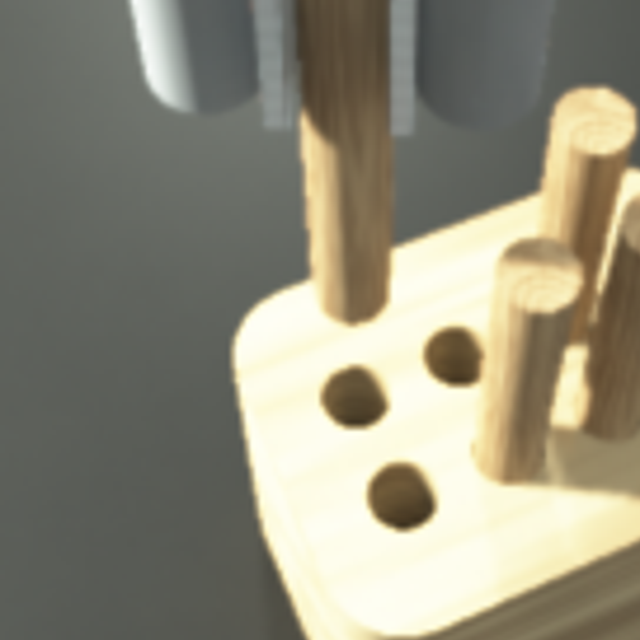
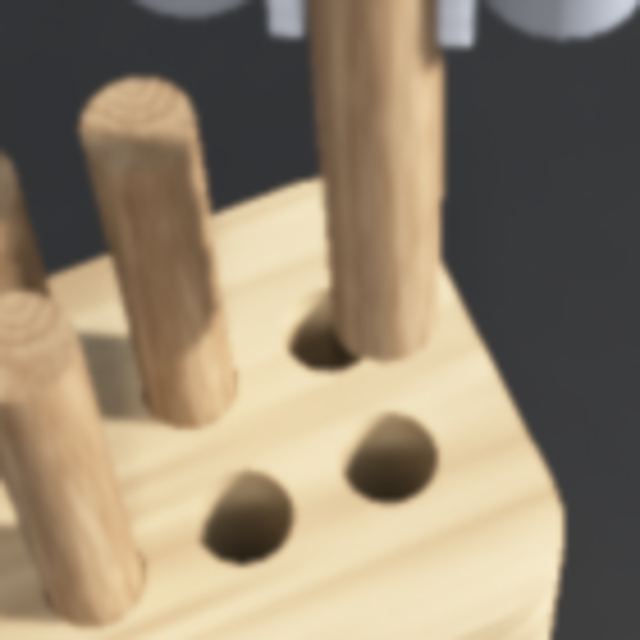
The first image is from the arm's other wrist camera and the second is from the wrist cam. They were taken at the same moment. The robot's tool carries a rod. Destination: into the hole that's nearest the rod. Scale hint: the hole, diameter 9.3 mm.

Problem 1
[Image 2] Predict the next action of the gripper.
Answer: It's lined up and straight, so guide it straight in.
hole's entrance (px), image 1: [356, 397]
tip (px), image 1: [352, 291]
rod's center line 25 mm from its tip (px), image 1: [349, 171]
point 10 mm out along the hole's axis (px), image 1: [355, 362]
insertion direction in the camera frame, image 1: [0.02, 0.58, 0.81]
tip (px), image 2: [385, 313]
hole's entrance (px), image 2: [389, 457]
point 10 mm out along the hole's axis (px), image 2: [387, 411]
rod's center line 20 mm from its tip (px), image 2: [381, 188]
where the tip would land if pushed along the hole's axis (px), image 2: [389, 456]
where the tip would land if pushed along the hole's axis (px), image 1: [355, 397]
